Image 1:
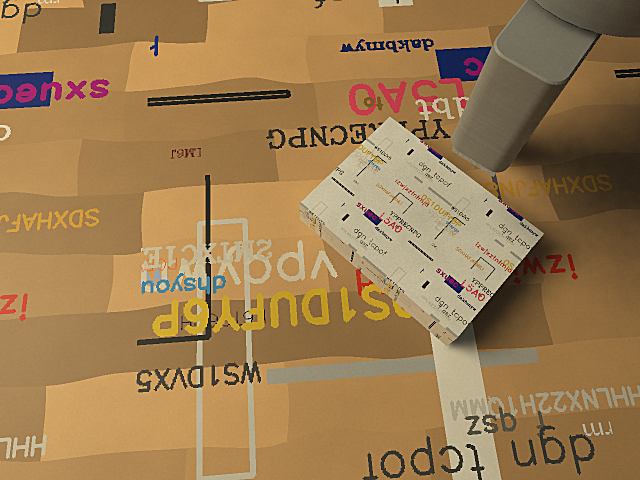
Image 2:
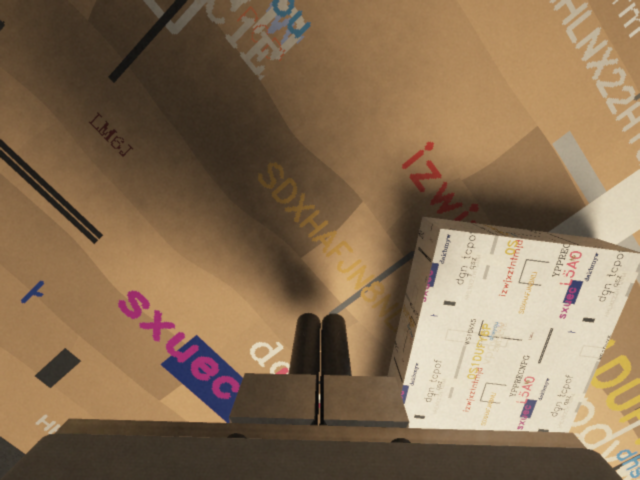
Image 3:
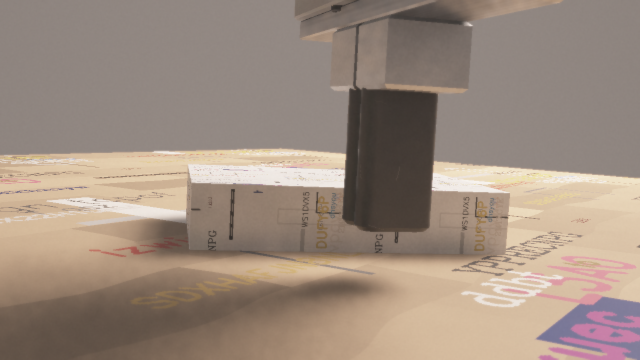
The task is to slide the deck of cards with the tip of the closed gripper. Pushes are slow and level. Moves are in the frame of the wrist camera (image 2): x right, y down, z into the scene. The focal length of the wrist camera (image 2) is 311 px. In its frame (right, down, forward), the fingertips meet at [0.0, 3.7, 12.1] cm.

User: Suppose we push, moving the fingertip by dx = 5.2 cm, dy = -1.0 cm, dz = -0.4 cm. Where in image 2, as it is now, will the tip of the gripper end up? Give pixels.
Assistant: [458, 311]

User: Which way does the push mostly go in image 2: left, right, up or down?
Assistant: right

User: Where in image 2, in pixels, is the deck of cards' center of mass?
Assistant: [488, 350]

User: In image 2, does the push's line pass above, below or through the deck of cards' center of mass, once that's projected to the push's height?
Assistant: Above it

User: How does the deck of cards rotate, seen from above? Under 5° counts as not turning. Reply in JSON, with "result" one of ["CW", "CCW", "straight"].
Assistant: {"result": "CW"}

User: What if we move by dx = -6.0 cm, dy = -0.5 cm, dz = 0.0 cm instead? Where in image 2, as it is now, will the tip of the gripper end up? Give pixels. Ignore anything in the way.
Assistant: [166, 322]
